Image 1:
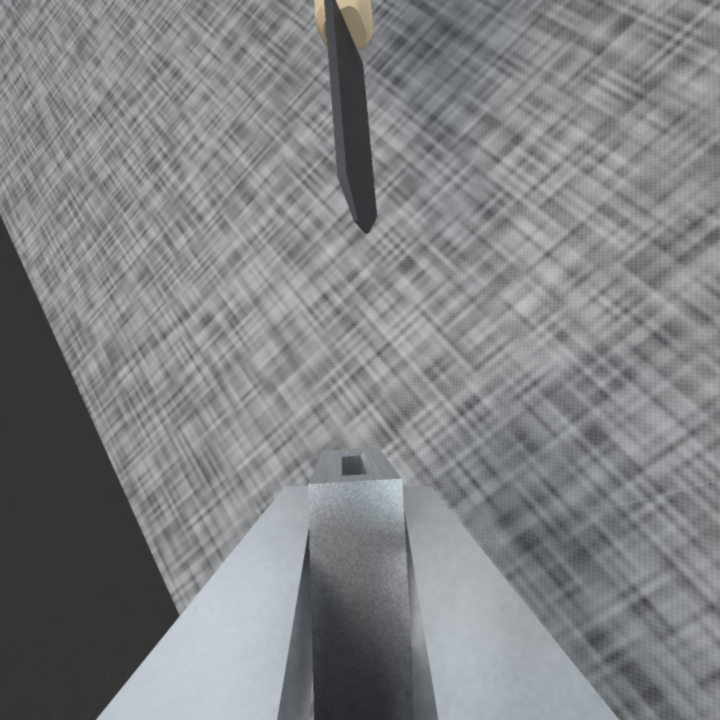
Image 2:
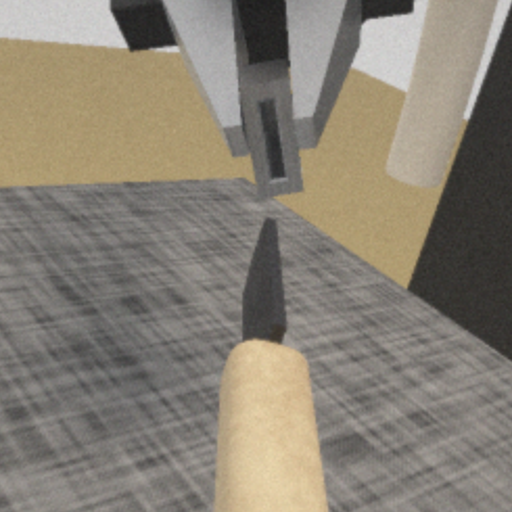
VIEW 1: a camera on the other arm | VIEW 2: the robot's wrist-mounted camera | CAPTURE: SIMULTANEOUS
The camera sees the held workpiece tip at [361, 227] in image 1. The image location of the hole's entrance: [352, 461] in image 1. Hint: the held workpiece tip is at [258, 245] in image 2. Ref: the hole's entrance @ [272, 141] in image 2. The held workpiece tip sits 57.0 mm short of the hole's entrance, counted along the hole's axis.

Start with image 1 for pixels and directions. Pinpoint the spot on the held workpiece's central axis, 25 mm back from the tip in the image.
[354, 141]
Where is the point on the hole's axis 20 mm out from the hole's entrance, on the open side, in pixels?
[348, 366]
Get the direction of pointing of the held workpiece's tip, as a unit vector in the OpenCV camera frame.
[0.08, 0.99, -0.14]
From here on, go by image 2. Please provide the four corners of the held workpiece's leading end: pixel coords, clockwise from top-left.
[260, 230], [264, 232], [256, 258], [252, 257]
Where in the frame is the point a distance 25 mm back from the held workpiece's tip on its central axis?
[260, 289]
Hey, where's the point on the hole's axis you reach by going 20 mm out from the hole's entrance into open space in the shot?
[272, 160]
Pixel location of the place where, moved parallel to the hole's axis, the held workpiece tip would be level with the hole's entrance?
[261, 176]
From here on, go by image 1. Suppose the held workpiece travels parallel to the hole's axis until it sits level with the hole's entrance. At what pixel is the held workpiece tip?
[372, 452]
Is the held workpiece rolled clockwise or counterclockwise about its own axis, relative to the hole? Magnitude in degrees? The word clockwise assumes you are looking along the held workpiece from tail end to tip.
27° clockwise
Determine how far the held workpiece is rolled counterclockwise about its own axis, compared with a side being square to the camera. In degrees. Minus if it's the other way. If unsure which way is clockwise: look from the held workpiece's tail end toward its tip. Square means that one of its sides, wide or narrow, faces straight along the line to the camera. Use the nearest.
-21
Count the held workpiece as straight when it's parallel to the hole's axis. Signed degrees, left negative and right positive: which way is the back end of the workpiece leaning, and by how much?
-2°
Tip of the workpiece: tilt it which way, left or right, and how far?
2° to the left
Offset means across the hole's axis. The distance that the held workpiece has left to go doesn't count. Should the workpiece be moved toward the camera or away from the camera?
toward the camera
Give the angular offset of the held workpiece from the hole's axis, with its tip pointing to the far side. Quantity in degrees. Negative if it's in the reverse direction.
-1
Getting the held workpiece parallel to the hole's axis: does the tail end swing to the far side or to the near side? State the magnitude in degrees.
1° to the near side
